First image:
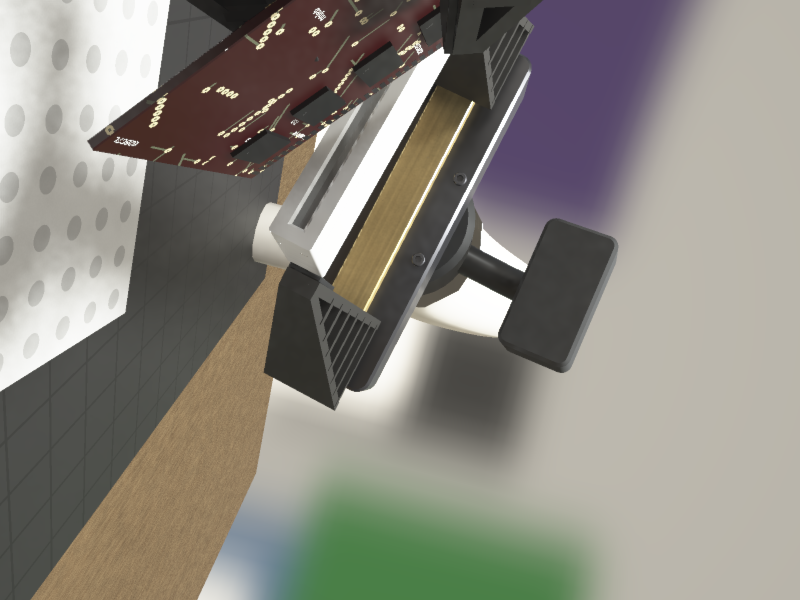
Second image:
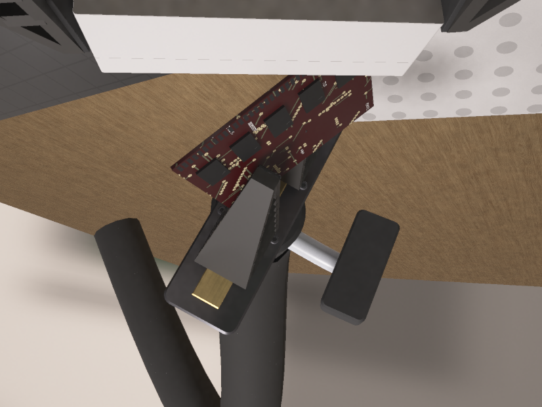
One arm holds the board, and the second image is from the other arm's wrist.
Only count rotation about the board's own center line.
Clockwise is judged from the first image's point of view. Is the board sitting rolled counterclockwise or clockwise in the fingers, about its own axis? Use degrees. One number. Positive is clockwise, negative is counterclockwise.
-29
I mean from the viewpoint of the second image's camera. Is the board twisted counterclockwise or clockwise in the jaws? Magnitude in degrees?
29° clockwise
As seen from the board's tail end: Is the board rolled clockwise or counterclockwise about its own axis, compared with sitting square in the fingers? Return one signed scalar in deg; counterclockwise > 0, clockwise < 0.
29
